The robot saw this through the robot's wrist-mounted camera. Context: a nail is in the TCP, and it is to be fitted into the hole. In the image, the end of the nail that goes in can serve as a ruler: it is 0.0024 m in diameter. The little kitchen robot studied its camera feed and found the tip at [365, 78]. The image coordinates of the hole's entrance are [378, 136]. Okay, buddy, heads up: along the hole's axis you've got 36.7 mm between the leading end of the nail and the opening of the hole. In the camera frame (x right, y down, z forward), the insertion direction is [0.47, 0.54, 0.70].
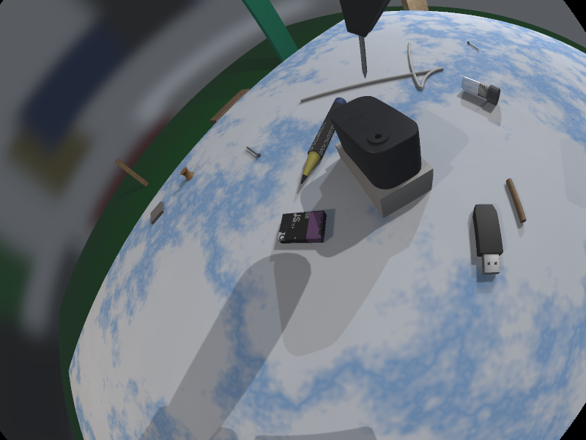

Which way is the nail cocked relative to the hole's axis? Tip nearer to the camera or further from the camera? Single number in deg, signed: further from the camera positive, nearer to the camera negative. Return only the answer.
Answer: 2

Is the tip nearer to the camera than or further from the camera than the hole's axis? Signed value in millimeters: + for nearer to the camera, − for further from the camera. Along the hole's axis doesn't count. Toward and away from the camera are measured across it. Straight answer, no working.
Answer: 1.0

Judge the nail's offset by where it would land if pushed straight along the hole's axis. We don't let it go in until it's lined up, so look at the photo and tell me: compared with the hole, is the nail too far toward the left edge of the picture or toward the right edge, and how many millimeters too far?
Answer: Toward the right edge, 2.4 mm

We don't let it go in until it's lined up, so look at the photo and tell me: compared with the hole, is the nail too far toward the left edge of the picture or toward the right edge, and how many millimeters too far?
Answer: Toward the right edge, 2.4 mm

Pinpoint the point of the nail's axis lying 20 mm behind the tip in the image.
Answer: [361, 39]

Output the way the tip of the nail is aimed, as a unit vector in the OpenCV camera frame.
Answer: [0.25, 0.53, 0.81]

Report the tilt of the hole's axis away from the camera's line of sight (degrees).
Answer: 54 degrees

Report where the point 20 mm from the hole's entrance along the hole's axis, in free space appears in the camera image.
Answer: [369, 106]

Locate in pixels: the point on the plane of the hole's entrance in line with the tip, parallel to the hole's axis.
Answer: [382, 136]

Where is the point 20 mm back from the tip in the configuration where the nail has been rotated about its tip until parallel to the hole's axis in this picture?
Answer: [350, 40]
